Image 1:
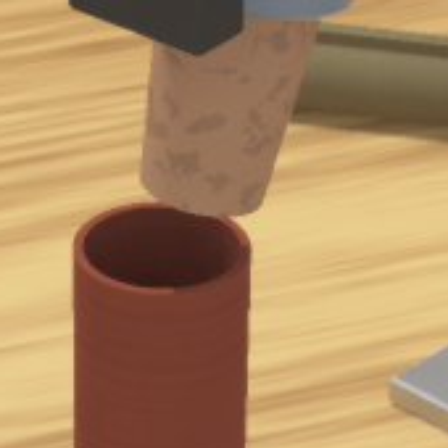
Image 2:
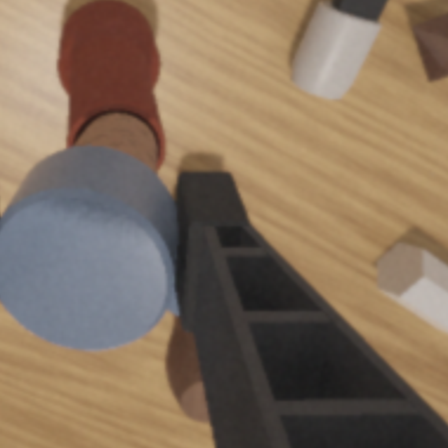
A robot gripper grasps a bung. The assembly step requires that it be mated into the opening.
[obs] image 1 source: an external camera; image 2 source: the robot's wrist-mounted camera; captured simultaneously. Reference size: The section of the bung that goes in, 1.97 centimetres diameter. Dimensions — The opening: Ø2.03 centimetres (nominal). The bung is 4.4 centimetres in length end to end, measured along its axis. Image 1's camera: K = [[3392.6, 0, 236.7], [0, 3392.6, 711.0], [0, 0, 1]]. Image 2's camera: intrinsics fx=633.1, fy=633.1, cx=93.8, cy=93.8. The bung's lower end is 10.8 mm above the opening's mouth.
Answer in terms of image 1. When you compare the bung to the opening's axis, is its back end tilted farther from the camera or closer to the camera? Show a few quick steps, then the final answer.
If it were straight, the bung would be seen about 60° from end-on
It's seen about 66° from end-on
Its back end leans 66 - 60 = 6° farther from the camera, so its tip points closer to the camera
So: Farther

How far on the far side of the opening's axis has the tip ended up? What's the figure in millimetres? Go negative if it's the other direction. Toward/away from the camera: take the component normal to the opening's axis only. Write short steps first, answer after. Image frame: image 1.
Image 1: tip at [201, 188], opening at [162, 246]
Image 2: tip at [118, 148], opening at [116, 149]
Let g be the gap along the axis, d the offset away from image 1's camera, and s the offset to the right in image 1
s ≈ 4.9 mm
In image 1 it looks 7.3 mm out along the axis: 0.86 g + 0.52 d = 7.3
In image 2 it looks 0.6 mm across the axis (right is positive): -0.84 d - 0.54 s = 0.6
Solving: g = 10.8 mm, d = -3.9 mm
So: -3.9

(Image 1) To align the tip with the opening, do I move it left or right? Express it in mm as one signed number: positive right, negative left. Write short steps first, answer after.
Tip at [201, 188], opening at [162, 246]
Gap along the axis ≈ 10.8 mm
Pushed straight in, it lands at [200, 263]
Its miss has a component of 38.3 px right
Scale that way ≈ 7.84 px/mm
Offset = 38.3 / 7.84 = 4.9 mm
So: -4.9

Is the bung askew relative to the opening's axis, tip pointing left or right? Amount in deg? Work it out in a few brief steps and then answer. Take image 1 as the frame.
Tip at [201, 188]
10 mm back along its center line: [216, 115]
If it were straight, that would be at [202, 117]
The difference has a component of 13.9 px right
At about 8.1 px/mm, that's 13.9 / 8.1 = 1.7 mm
Its back end leans asin(1.7 / 10) = 10° that way, so its tip points left
So: Left, 10 degrees

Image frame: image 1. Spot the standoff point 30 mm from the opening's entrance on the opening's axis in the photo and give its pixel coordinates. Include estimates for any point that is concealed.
[164, 35]

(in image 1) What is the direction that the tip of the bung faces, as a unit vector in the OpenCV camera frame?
[-0.19, 0.82, 0.54]

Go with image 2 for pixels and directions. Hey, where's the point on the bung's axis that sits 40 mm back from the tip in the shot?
[82, 259]

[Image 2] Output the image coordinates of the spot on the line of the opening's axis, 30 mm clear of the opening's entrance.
[123, 229]

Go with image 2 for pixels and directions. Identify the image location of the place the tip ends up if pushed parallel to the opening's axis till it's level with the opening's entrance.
[116, 125]

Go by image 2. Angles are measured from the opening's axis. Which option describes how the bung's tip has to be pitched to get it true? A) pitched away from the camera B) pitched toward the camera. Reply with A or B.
B

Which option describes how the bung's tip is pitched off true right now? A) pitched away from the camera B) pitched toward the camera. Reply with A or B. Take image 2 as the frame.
A
